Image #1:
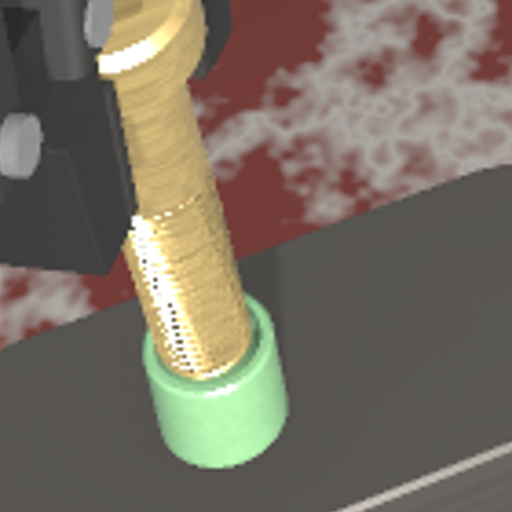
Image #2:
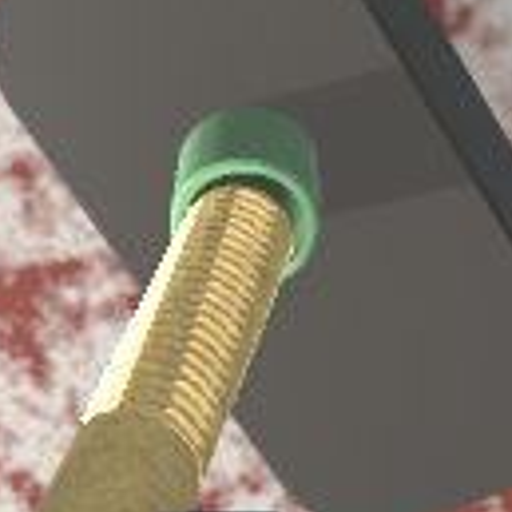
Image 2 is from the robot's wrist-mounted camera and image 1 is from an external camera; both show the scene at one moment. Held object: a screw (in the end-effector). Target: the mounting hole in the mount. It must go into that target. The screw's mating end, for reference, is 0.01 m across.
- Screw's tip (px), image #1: (203, 334)
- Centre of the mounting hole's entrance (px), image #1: (207, 339)
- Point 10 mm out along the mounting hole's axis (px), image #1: (193, 275)
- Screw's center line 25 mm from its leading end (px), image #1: (168, 214)
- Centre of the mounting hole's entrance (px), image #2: (244, 226)
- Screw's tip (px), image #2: (240, 230)
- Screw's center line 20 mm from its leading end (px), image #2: (183, 358)
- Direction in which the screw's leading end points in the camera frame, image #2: [0.35, -0.50, 0.79]
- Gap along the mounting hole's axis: 1 mm
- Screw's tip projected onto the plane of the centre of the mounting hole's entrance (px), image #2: (241, 225)
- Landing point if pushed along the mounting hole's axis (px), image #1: (205, 341)
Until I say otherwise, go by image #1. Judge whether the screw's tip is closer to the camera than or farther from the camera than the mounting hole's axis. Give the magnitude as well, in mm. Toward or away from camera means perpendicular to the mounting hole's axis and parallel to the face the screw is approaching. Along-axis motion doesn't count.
0 mm
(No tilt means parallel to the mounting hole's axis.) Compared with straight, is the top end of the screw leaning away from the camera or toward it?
Toward
